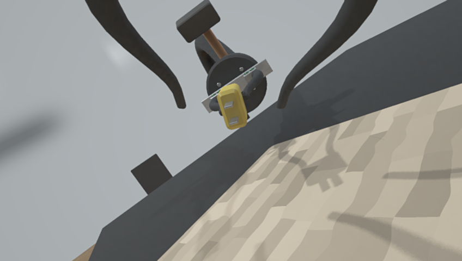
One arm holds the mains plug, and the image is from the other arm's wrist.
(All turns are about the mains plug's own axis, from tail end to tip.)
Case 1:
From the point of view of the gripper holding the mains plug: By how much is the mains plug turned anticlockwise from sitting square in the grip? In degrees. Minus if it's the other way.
17
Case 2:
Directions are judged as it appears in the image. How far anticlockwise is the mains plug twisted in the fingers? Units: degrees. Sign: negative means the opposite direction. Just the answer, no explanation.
-17
